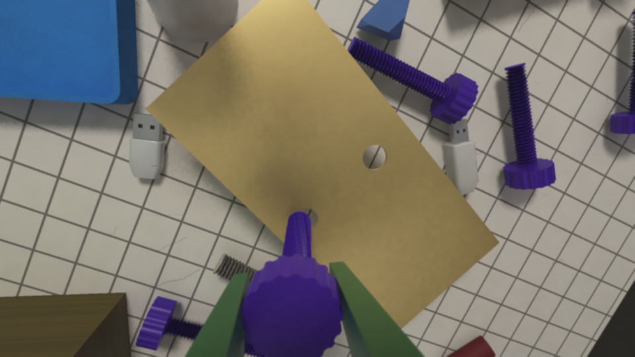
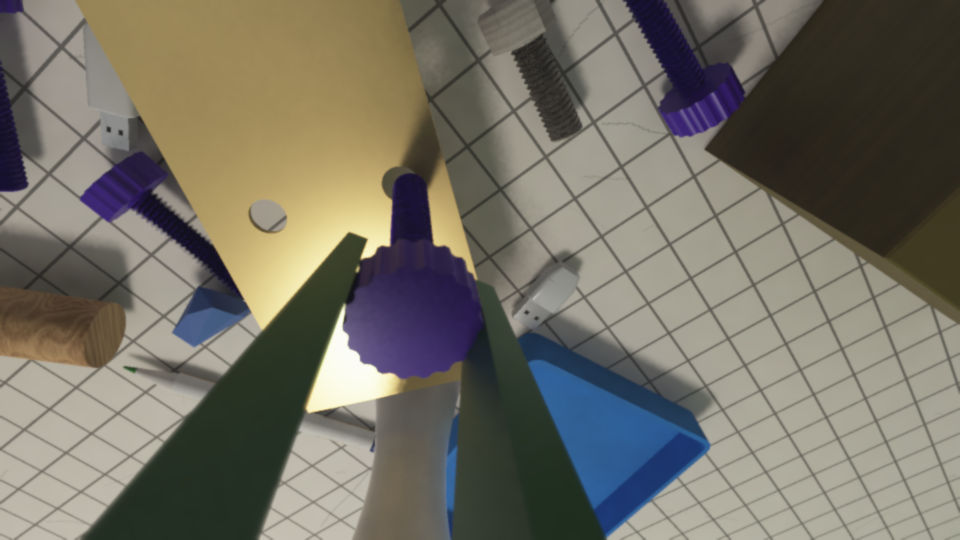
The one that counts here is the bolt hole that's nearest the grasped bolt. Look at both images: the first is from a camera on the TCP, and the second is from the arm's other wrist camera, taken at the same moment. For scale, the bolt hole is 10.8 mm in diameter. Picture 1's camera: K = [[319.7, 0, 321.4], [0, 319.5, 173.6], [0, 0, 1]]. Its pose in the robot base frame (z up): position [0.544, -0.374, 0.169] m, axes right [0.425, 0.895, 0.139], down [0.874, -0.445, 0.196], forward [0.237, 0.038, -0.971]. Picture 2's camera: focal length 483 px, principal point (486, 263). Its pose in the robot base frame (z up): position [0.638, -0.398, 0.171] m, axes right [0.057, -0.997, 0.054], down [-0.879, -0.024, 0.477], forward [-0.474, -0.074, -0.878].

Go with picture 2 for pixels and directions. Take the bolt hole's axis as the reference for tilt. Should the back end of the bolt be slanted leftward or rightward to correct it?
It should be slanted leftward.
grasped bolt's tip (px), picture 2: (410, 188)
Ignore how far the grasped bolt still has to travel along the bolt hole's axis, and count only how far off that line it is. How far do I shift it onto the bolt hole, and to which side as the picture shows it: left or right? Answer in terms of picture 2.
2.8 mm to the left
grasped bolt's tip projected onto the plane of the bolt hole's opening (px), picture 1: (299, 221)
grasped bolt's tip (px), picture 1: (299, 221)
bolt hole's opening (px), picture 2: (400, 184)
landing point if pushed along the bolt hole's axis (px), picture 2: (410, 188)
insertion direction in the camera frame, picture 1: [-0.14, -0.20, 0.97]
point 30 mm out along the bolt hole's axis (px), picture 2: (387, 228)
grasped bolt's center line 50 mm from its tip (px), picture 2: (412, 282)
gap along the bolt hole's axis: 0.6 mm
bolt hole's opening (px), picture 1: (305, 220)
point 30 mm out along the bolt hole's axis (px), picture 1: (313, 249)
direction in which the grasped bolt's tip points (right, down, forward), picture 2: [-0.15, -0.50, 0.85]
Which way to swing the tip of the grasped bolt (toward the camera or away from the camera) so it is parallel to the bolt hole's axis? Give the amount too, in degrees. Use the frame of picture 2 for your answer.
0°
